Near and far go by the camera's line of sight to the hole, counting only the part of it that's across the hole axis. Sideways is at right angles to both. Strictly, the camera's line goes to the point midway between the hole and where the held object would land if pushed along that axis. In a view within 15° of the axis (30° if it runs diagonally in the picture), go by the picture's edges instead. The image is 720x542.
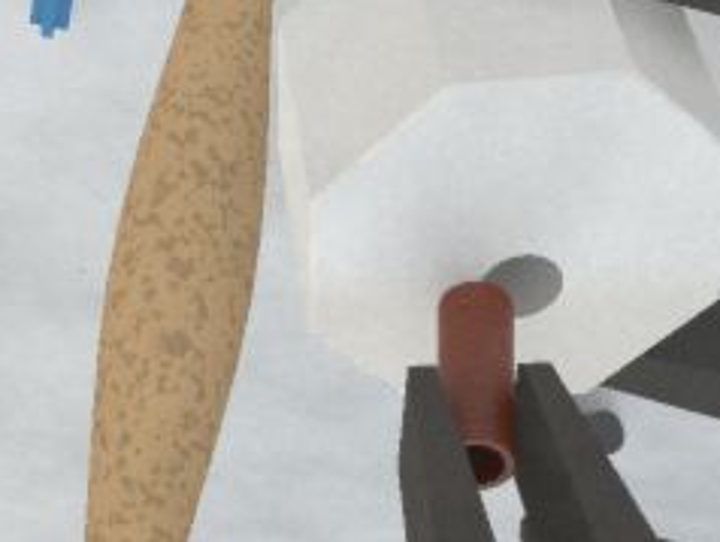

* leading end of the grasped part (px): [475, 309]
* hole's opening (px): [520, 287]
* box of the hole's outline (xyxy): [478, 255, 563, 318]
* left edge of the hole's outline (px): [479, 298]
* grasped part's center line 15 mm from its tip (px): [475, 411]
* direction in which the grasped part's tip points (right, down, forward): [0.14, -0.73, 0.67]
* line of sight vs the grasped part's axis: 42°
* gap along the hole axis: 0.8 mm
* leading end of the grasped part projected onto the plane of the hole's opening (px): [474, 303]
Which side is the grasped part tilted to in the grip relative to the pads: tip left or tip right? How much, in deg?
9° right
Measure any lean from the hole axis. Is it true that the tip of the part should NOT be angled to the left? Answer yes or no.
no
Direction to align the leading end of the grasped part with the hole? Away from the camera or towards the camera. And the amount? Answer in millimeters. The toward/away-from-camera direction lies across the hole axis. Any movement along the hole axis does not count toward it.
0.6 mm towards
